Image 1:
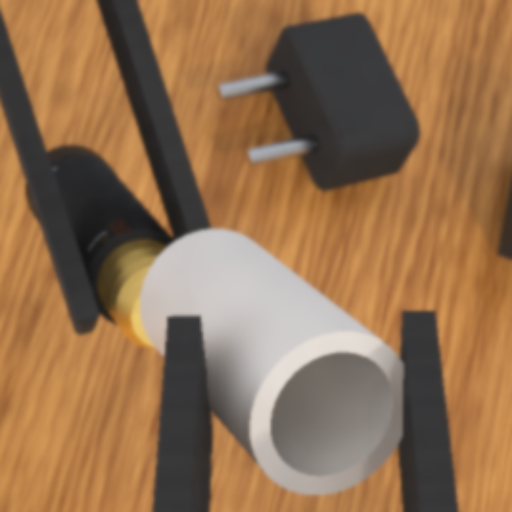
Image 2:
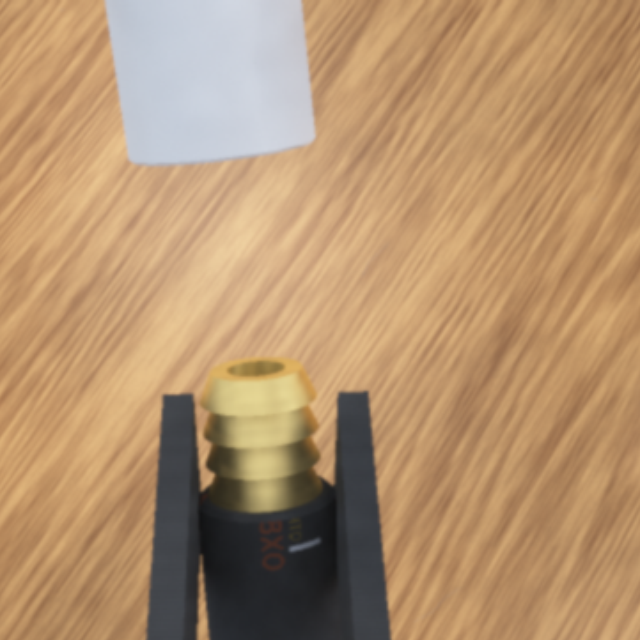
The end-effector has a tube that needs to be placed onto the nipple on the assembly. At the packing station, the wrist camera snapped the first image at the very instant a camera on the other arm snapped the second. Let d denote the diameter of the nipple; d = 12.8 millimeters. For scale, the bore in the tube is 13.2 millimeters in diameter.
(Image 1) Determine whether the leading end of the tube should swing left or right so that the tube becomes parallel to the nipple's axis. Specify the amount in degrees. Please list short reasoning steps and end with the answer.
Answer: Leading end at (208, 297)
30 mm back along its center line: (308, 391)
If it were straight, that would be at (297, 400)
The difference has a component of 11.5 px right
At about 9.34 px/mm, that's 11.5 / 9.34 = 1.2 mm
Its back end leans asin(1.2 / 30) = 2° that way, so its leading end points left
Final answer: 2° right

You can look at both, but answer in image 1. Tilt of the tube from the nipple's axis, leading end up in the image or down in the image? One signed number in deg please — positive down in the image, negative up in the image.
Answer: 1

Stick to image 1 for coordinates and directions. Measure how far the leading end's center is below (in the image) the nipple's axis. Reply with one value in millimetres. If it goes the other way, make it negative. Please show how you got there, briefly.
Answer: Leading end at (208, 297), nipple at (166, 315)
Gap along the axis ≈ 24.2 mm
Pushed straight on, it lands at (155, 235)
Its miss has a component of 80.3 px up in the image
Scale that way ≈ 6.81 px/mm
Offset = 80.3 / 6.81 = 11.8 mm
Final answer: -11.8
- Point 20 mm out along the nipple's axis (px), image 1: (209, 371)
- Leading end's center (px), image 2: (222, 151)
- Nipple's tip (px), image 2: (256, 368)
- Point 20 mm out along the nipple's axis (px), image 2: (241, 181)
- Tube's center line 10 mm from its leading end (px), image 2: (208, 38)
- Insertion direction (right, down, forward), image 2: [0.07, 0.95, 0.31]
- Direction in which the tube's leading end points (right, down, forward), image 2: [0.11, 0.94, 0.33]
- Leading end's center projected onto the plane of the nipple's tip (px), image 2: (242, 400)
